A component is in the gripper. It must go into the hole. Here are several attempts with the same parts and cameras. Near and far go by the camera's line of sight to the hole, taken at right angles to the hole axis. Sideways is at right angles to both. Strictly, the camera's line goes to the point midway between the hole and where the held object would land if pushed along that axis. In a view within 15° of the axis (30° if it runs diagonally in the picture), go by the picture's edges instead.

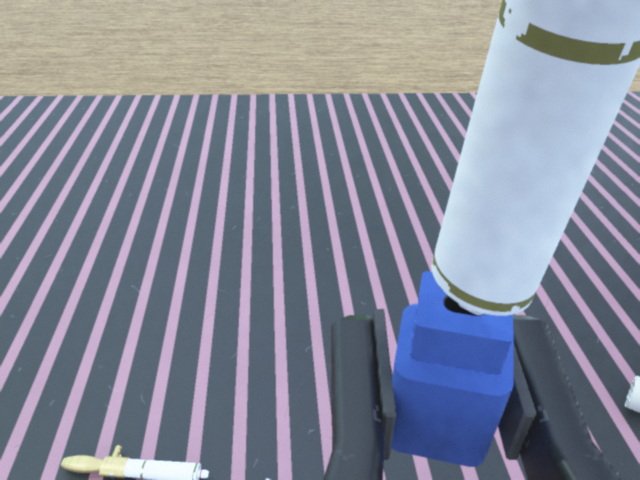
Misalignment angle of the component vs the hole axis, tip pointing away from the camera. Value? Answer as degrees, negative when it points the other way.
7
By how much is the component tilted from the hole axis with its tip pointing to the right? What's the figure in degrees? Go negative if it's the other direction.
-3
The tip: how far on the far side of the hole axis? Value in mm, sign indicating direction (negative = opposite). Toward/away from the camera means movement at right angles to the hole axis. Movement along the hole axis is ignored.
-1.8

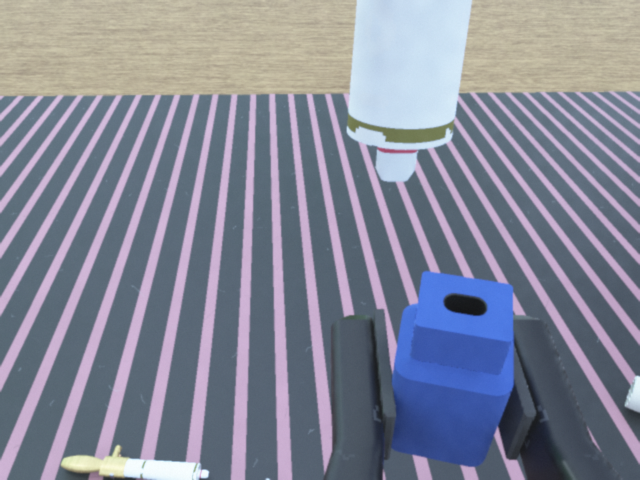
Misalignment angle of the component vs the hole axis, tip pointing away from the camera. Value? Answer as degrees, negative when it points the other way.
-10
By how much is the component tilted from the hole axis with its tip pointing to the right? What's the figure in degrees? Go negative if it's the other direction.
0
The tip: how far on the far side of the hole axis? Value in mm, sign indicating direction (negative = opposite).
3.1

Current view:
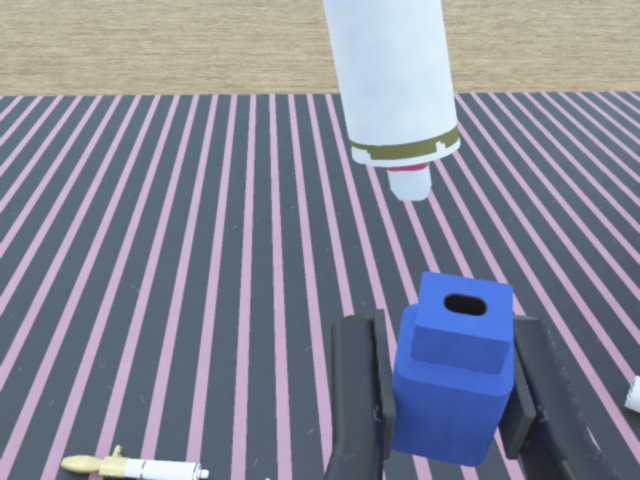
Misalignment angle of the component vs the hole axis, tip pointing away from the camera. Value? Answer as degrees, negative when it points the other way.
-12
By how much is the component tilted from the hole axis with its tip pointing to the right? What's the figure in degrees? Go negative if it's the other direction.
16
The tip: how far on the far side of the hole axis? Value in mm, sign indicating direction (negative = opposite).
0.2

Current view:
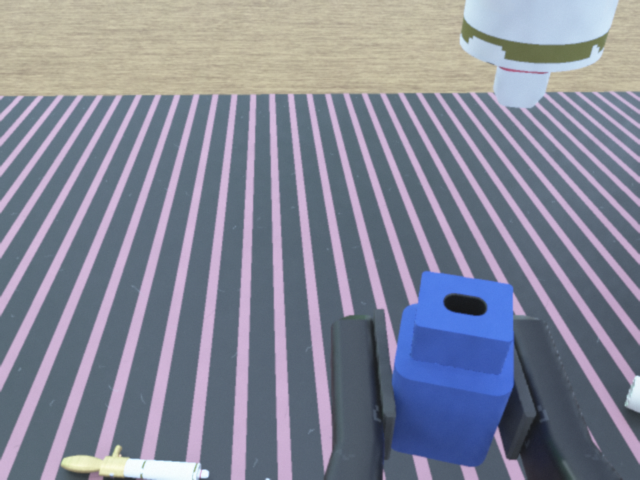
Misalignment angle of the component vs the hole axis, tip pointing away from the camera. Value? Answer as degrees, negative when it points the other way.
3
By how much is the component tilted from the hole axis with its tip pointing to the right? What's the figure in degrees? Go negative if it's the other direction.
1

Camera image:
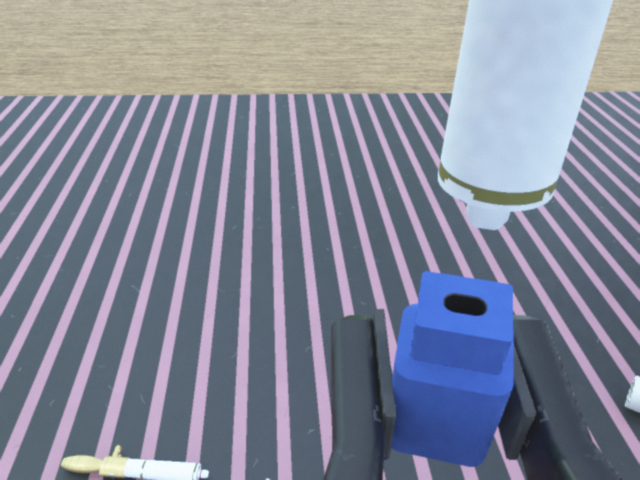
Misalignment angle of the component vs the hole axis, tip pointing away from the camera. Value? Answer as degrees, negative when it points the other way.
0
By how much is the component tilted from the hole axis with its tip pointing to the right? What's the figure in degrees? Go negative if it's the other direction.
0
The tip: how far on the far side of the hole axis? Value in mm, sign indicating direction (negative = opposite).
0.0

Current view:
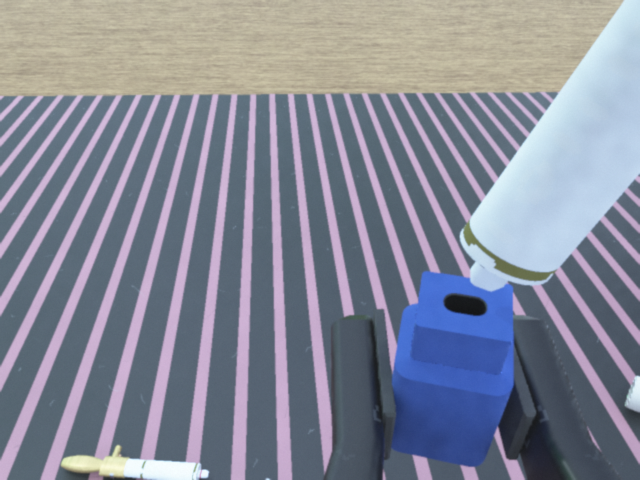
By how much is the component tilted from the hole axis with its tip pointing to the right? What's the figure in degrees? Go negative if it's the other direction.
-17
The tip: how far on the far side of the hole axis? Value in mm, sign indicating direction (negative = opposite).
1.1
